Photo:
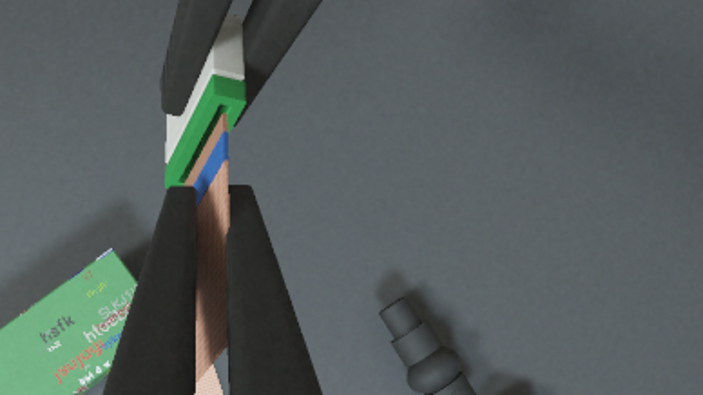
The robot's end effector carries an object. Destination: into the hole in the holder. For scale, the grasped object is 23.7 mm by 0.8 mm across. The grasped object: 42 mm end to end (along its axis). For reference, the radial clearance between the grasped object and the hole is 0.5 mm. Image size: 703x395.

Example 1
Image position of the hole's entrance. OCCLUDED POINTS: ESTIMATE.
[203, 147]

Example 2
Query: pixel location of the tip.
[202, 155]

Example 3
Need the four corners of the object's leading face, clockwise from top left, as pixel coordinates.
[222, 113], [227, 114], [183, 193], [179, 192]

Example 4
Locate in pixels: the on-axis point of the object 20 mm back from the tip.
[202, 251]

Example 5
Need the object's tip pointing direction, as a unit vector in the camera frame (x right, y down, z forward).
[0.00, -0.83, 0.56]

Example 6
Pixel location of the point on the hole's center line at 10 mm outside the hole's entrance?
[203, 189]

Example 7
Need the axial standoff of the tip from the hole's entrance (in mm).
9.3

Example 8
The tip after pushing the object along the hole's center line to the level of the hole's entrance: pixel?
[201, 116]

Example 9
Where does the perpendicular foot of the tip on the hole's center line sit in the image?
[203, 186]

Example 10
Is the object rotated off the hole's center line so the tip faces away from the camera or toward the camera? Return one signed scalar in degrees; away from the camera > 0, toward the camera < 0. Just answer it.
0

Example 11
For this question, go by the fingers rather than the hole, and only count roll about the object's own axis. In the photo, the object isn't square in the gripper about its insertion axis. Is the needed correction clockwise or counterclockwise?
Counterclockwise

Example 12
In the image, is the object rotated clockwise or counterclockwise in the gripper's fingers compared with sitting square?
clockwise

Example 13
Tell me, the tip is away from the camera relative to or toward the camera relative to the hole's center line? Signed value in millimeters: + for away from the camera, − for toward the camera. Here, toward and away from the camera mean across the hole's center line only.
-8.9

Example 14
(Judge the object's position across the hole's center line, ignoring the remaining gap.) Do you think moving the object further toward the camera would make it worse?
Yes
